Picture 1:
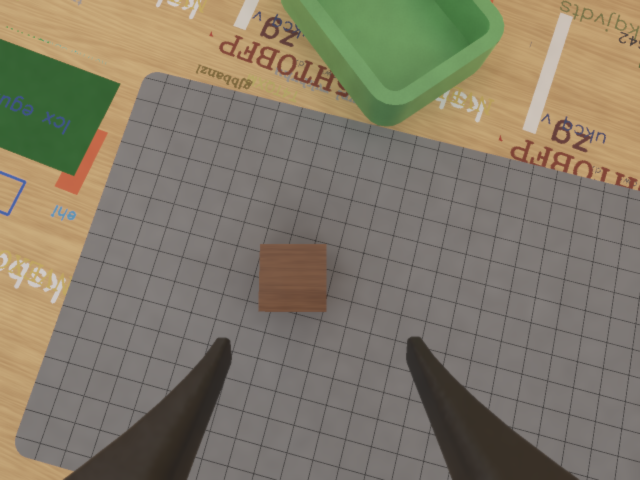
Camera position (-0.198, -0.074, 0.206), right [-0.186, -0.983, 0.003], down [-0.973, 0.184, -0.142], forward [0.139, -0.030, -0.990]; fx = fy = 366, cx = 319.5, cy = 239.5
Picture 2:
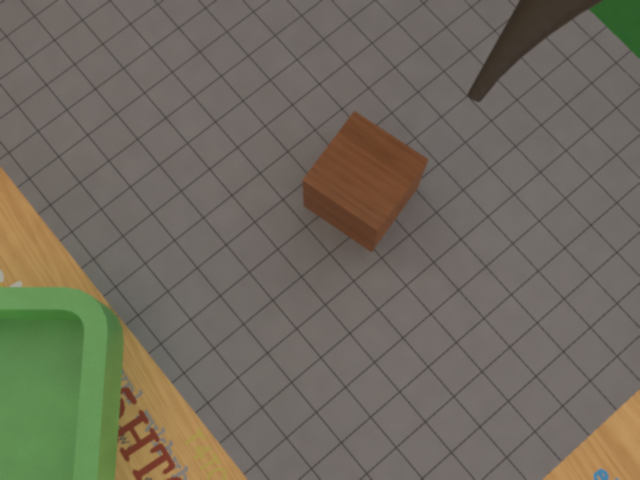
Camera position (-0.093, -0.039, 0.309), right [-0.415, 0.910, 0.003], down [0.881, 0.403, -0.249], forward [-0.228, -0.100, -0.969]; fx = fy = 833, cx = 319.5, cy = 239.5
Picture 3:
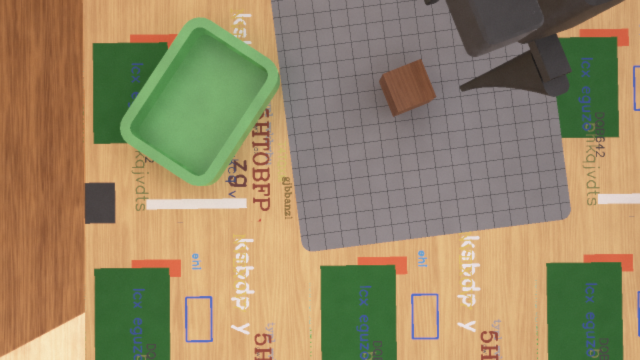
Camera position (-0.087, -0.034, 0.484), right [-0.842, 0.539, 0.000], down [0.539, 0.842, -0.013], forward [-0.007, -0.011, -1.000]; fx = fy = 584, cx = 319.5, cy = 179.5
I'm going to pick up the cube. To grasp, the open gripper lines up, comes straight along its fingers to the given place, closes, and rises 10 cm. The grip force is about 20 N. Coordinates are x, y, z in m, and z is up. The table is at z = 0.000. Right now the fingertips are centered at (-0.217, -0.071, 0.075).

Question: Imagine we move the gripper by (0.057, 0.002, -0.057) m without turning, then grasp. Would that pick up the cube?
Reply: No
